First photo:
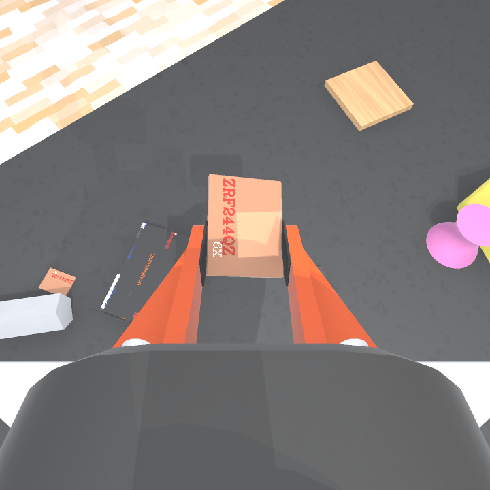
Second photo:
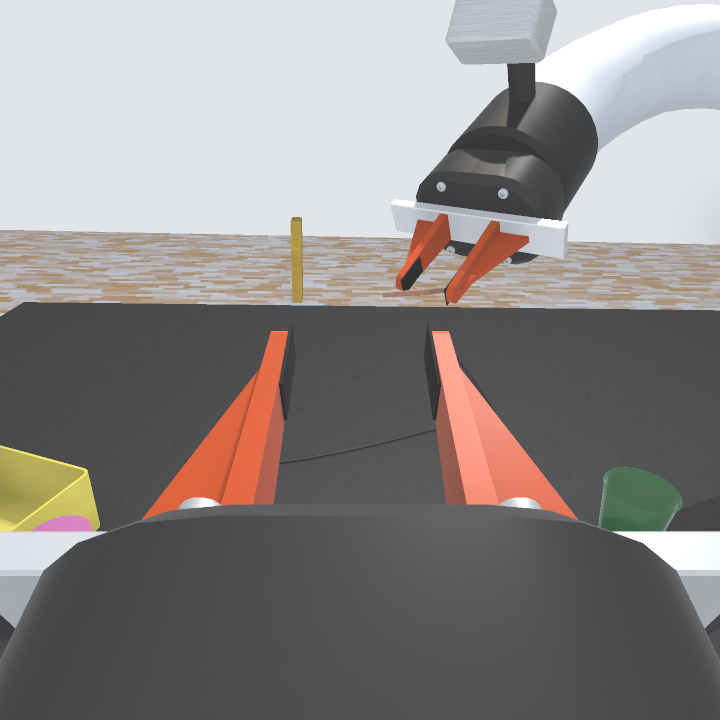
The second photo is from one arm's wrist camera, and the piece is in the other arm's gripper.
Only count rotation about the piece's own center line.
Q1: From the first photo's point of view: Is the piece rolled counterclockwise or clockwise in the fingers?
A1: Clockwise
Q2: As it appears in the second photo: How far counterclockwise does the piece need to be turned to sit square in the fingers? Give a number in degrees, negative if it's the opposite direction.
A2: -15
